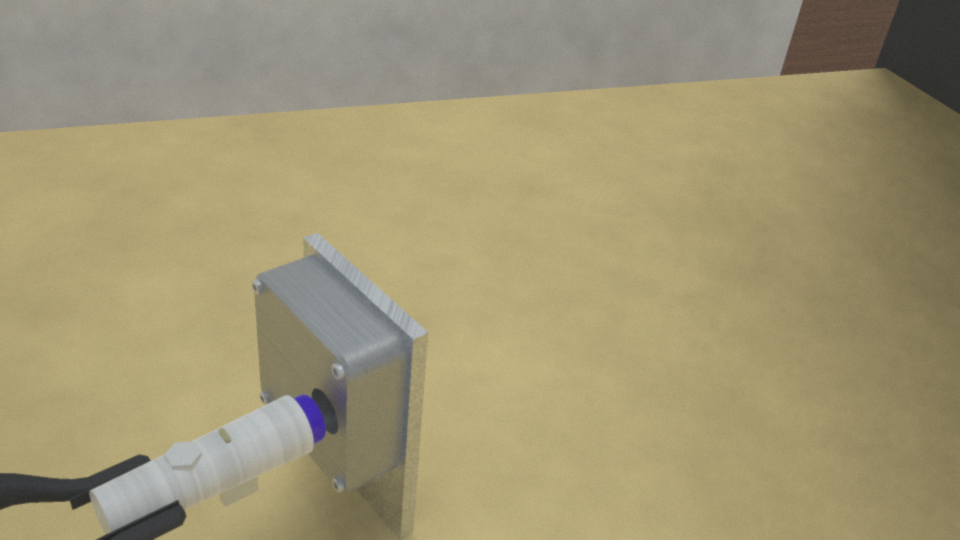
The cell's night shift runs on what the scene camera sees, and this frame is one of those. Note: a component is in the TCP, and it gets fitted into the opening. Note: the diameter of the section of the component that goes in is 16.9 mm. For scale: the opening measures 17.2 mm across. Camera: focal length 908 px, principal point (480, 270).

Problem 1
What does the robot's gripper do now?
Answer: It's lined up and straight, so push it straight in.
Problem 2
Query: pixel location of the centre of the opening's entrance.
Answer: (324, 411)
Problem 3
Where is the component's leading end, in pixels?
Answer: (313, 416)
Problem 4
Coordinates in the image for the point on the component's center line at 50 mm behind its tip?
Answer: (172, 483)
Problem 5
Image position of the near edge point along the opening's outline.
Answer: (333, 407)
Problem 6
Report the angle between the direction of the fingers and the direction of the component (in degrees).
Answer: 0°
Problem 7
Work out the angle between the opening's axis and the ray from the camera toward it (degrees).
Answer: 69°
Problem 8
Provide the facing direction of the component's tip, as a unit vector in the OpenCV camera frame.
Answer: [0.77, -0.32, 0.56]
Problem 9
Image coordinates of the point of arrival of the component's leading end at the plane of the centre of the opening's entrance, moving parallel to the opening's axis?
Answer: (324, 411)
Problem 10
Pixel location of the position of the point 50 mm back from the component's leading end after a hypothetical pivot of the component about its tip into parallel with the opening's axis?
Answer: (172, 482)
